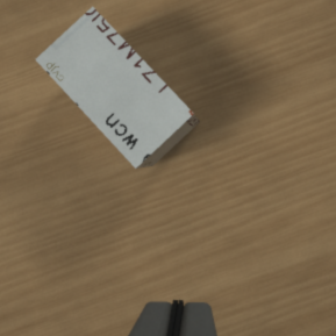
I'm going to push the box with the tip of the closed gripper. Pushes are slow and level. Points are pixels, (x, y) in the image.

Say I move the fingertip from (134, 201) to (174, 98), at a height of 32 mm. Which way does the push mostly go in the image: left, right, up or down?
up

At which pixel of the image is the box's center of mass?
(125, 93)

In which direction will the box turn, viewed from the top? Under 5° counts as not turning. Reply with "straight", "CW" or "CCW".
CCW
